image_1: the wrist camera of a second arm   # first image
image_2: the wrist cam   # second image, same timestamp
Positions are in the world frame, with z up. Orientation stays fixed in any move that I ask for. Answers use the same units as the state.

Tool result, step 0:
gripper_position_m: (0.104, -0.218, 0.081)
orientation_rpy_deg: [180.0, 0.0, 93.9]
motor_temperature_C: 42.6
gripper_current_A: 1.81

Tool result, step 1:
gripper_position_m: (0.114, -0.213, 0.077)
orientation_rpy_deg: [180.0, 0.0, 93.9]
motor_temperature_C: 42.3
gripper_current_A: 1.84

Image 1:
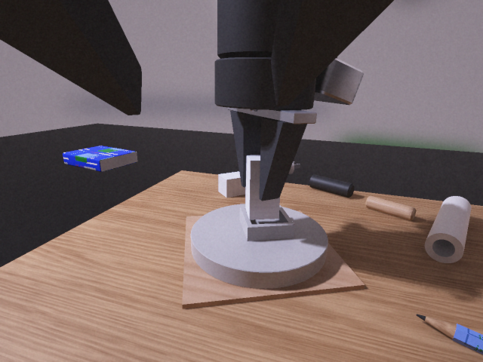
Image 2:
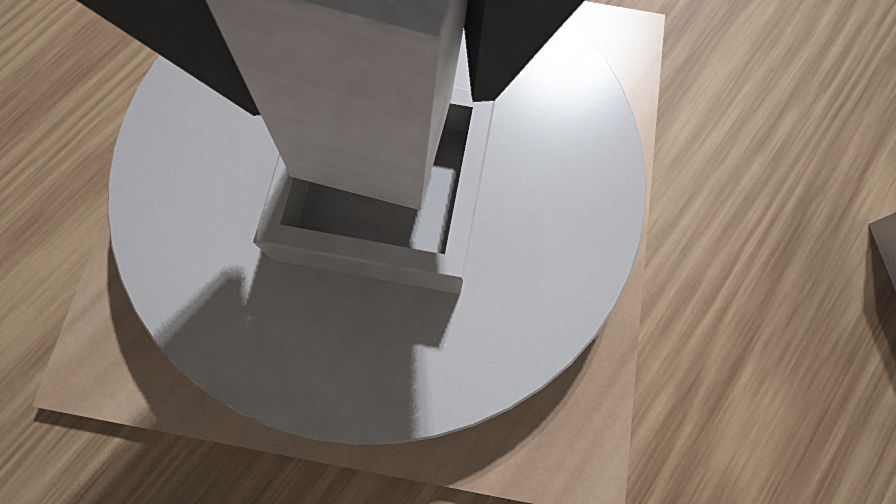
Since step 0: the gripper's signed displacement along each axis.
(0.010, 0.005, -0.004)

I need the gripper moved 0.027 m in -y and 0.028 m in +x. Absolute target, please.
(0.142, -0.240, 0.077)

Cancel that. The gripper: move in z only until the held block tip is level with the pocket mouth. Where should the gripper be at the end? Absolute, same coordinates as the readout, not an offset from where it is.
(0.114, -0.213, 0.075)
